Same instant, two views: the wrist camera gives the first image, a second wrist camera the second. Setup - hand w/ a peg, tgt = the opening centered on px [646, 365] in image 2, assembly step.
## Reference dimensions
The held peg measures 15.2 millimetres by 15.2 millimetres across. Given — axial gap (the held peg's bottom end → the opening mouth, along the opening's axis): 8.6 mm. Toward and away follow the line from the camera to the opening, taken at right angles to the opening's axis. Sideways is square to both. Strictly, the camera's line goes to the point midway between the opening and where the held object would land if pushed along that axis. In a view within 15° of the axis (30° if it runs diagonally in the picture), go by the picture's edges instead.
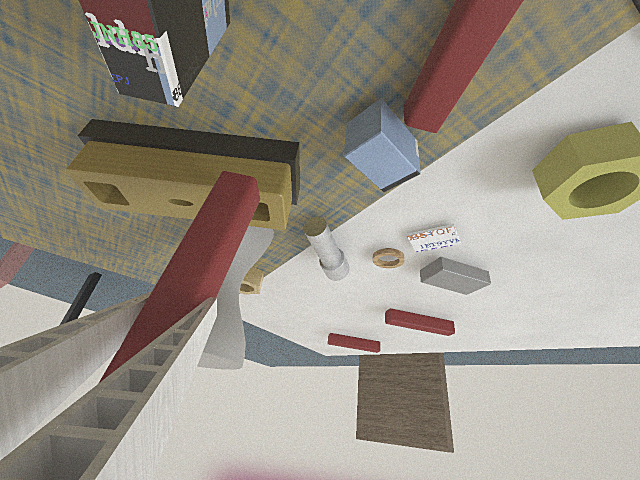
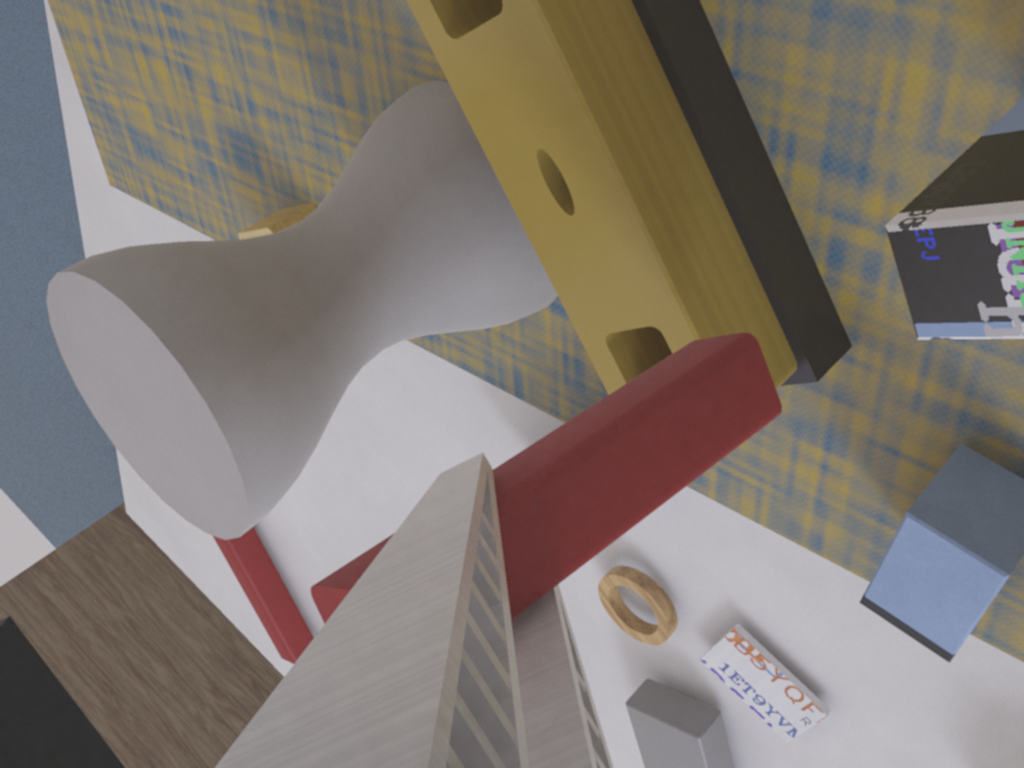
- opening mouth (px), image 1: (254, 211)
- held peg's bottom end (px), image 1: (241, 186)
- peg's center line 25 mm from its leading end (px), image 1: (216, 234)
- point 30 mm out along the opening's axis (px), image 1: (239, 262)
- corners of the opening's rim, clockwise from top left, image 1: (236, 199), (267, 203), (270, 221), (241, 218)
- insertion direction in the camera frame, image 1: [0.11, -0.84, 0.54]
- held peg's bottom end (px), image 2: (734, 378)
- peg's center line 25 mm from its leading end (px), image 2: (638, 445)
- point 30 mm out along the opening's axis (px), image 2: (545, 452)
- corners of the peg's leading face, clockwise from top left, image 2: (684, 341), (754, 330), (786, 416), (715, 422)
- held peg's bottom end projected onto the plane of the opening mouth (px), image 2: (761, 352)
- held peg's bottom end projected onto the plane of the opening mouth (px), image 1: (246, 172)
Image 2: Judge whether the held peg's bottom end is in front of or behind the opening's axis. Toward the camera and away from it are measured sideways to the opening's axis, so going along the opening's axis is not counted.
in front
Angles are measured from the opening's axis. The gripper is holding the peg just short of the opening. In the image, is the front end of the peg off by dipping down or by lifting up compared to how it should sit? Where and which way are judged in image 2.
down
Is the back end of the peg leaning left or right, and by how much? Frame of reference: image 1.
Left, 6°
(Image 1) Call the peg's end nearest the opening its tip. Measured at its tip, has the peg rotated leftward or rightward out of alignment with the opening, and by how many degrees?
Rightward, 6°
